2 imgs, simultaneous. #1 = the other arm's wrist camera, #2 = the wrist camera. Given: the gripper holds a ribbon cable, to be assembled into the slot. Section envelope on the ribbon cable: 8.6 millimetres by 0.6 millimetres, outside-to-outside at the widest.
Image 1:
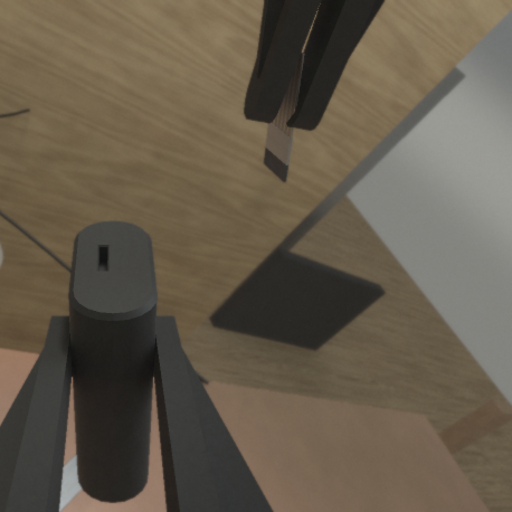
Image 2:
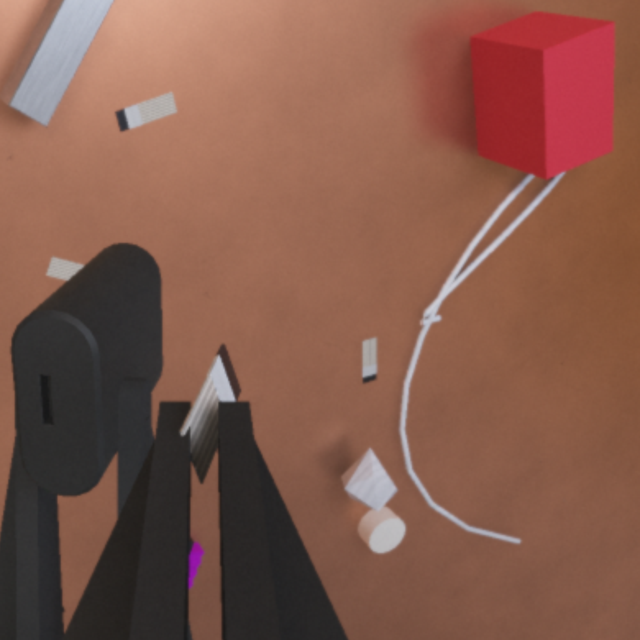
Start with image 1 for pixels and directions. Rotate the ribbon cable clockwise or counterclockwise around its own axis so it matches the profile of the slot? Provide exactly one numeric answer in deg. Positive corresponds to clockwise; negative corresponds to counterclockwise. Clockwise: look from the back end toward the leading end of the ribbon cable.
18
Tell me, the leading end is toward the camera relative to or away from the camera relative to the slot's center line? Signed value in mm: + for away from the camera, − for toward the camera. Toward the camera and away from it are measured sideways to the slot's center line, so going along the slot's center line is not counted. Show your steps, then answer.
Image 1: leading end at [274, 172], slot at [103, 257]
Image 2: leading end at [231, 367], slot at [45, 400]
Let g be the gap along the axis, d the offset away from image 1's camera, and s the offset to the right in image 1
s ≈ 33.9 mm
In image 1 it looks 17.5 mm out along the axis: 0.86 g + 0.5 d - 0.08 s = 17.5
In image 2 it looks -22.6 mm out along the axis: 0.51 g - 0.73 d - 0.45 s = -22.6
Solving: g = 12.6 mm, d = 18.8 mm
=> 18.8
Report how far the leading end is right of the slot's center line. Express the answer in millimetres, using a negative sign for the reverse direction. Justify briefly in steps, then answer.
Leading end at [274, 172], slot at [103, 257]
Gap along the axis ≈ 12.5 mm
Pushed straight in, it lands at [266, 225]
Its miss has a component of 159.6 px right
Scale that way ≈ 4.71 px/mm
Offset = 159.6 / 4.71 = 33.9 mm
=> 33.9
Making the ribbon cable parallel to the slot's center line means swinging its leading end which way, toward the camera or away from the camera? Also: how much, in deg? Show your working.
Leading end at [274, 172]
10 mm back along its center line: [280, 128]
If it were straight, that would be at [282, 125]
The difference has a component of 2.2 px toward the camera
At about 1.68 px/mm, that's 2.2 / 1.68 = 1.3 mm
Its back end leans asin(1.3 / 10) = 7° that way, so its leading end points away from the camera
=> toward, 7°
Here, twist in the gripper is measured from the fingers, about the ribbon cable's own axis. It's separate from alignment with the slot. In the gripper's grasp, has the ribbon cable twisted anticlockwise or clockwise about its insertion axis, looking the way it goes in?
Anticlockwise
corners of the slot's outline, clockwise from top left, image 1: [99, 245], [107, 245], [107, 270], [98, 270]
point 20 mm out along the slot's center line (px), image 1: [102, 164]
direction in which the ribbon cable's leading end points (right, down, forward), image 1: [0.06, 0.75, 0.66]
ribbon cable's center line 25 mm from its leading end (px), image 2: [193, 454]
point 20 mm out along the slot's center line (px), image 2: [5, 449]
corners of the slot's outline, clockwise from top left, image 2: [39, 375], [48, 376], [52, 425], [43, 424]
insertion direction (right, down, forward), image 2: [0.18, -0.39, 0.90]
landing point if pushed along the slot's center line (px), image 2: [242, 341]
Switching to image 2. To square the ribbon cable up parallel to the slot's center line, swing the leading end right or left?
left
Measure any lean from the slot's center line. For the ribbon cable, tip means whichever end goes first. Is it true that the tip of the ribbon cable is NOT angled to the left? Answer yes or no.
yes
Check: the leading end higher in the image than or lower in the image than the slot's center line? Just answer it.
higher
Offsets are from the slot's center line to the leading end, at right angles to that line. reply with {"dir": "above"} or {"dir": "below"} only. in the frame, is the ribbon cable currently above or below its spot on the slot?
{"dir": "above"}
